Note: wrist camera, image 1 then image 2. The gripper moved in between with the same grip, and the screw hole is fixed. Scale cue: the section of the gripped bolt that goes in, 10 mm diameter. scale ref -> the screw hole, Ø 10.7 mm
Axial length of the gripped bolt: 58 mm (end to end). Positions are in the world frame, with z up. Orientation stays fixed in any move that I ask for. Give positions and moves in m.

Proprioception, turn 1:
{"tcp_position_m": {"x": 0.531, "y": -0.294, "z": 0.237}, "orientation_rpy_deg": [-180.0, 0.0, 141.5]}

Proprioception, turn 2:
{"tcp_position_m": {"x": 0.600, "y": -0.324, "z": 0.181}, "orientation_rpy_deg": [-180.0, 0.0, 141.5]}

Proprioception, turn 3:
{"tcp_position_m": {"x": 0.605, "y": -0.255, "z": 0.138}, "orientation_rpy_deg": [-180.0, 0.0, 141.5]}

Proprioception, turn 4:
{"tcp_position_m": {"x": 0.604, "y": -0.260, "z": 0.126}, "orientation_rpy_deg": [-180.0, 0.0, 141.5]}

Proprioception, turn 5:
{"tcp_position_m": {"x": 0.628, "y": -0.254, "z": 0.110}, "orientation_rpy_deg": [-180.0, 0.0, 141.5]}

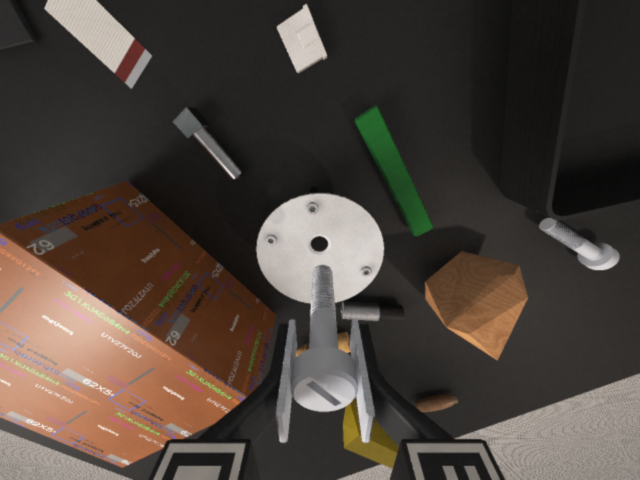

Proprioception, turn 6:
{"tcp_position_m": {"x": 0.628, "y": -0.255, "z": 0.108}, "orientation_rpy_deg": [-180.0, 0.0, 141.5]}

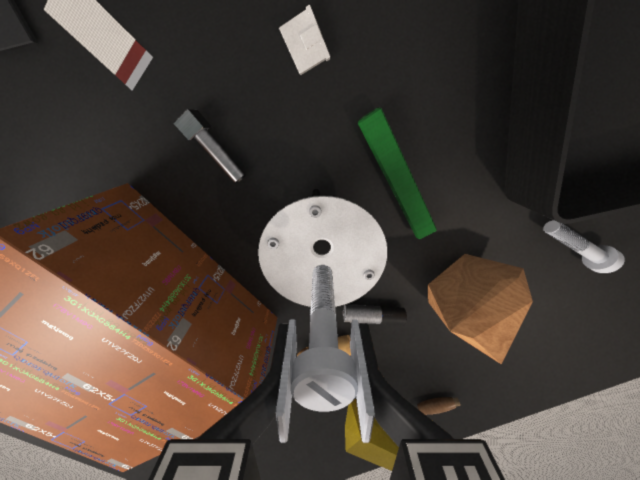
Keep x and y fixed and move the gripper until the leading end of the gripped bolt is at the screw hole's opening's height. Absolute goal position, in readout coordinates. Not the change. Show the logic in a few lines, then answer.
Now at {"x": 0.628, "y": -0.255, "z": 0.108}
Move by {"x": 0.000, "y": 0.000, "z": -0.025}
x: 0.628 + 0.000 = 0.628
y: -0.255 + 0.000 = -0.255
z: 0.108 - 0.025 = 0.083
=> {"x": 0.628, "y": -0.255, "z": 0.083}
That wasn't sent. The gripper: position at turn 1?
{"x": 0.531, "y": -0.294, "z": 0.237}
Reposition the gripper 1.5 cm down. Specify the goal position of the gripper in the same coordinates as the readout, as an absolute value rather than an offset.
{"x": 0.628, "y": -0.255, "z": 0.093}
